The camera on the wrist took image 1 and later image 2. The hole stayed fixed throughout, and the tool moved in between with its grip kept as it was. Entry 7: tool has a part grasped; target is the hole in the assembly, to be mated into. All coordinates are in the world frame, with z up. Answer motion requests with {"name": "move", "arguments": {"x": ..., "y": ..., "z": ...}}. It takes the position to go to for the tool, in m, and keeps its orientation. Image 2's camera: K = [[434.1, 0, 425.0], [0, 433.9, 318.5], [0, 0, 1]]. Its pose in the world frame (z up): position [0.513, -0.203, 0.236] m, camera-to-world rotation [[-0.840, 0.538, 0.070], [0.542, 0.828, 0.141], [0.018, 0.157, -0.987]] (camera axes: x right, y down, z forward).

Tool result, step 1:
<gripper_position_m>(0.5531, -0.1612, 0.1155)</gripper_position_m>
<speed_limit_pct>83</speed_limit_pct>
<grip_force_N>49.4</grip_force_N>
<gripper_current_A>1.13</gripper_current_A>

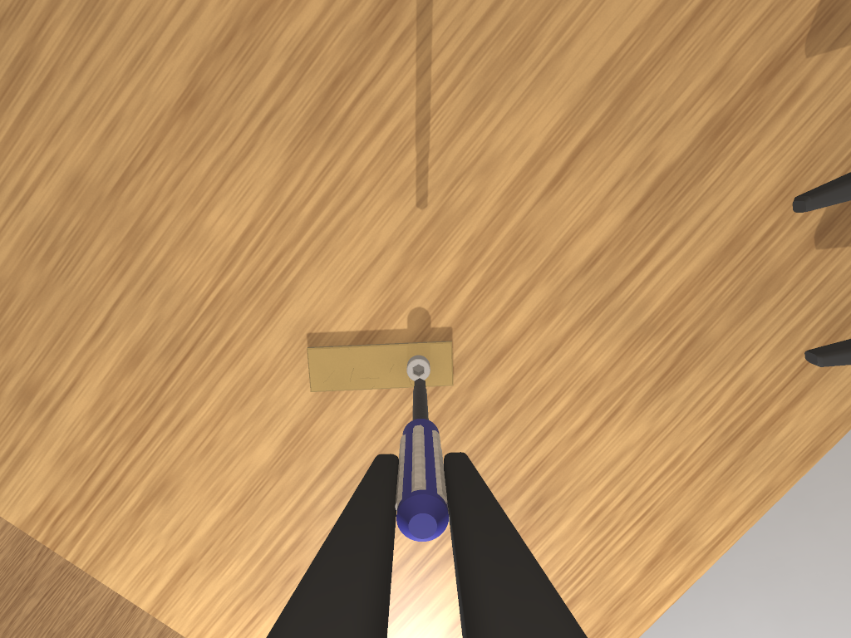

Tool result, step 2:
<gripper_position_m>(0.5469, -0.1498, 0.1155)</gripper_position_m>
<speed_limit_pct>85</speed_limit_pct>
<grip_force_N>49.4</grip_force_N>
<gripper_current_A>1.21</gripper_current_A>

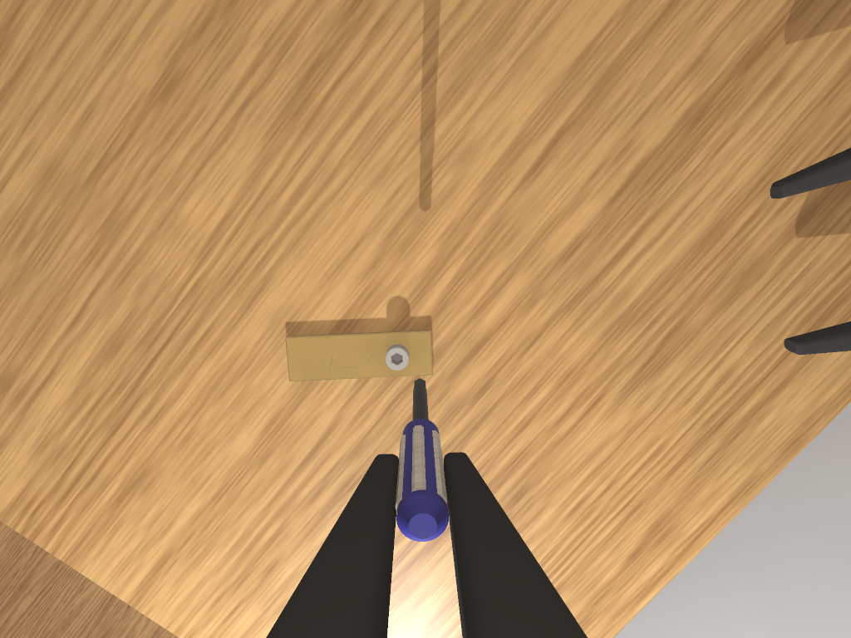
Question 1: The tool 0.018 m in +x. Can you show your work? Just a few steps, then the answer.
Now at (0.5469, -0.1498, 0.1155)
Move by (0.0180, 0.0000, 0.0000)
x: 0.5469 + 0.0180 = 0.5649
y: -0.1498 + 0.0000 = -0.1498
z: 0.1155 + 0.0000 = 0.1155
Answer: {"name": "move", "arguments": {"x": 0.5649, "y": -0.1498, "z": 0.1155}}
